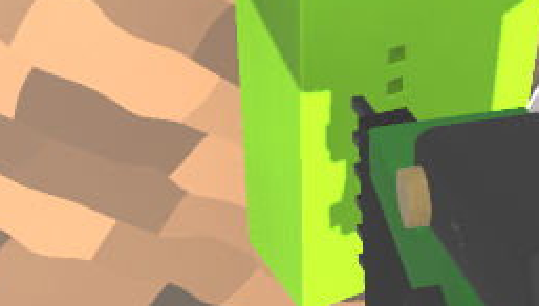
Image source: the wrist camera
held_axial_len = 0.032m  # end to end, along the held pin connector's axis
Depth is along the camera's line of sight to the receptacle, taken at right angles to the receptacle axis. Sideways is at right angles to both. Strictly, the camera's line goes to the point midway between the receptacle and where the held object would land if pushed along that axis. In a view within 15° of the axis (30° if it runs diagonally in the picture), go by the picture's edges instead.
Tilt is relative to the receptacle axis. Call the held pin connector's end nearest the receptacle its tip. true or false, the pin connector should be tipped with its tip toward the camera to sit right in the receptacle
true

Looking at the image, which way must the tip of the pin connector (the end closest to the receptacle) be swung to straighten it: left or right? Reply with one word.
left

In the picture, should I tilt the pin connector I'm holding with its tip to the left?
Yes

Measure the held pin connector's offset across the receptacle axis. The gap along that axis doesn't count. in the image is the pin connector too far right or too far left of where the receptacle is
too far left
